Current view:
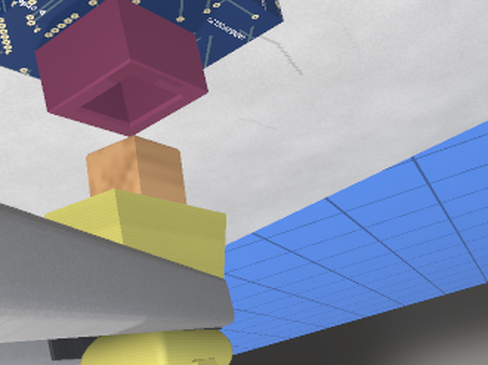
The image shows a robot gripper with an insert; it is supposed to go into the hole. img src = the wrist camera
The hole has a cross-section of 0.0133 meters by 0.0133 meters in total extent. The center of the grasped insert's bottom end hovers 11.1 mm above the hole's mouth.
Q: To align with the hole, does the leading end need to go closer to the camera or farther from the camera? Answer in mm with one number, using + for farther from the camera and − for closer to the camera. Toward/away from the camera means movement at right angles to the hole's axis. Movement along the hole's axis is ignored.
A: 3.9
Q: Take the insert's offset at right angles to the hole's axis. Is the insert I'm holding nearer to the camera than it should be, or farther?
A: It's nearer than it should be.
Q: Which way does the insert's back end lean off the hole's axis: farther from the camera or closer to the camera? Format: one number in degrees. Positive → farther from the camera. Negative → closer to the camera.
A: 3
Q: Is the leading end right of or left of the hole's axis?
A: left
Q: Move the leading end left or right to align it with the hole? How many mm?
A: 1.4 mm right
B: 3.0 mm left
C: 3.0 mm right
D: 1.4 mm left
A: A
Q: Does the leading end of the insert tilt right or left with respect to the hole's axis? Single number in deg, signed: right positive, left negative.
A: 5
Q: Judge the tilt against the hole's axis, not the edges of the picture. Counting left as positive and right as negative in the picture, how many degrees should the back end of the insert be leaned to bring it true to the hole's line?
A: -5°
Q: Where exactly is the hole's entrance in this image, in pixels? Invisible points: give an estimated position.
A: [130, 103]
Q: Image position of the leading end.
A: [133, 151]
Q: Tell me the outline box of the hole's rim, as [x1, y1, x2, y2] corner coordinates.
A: [79, 77, 179, 126]
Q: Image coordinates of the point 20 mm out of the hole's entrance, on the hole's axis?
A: [152, 203]
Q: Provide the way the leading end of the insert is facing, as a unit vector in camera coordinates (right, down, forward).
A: [-0.14, -0.99, 0.10]
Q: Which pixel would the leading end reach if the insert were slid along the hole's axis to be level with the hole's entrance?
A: [120, 95]
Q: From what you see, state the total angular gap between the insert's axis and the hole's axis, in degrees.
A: 6°
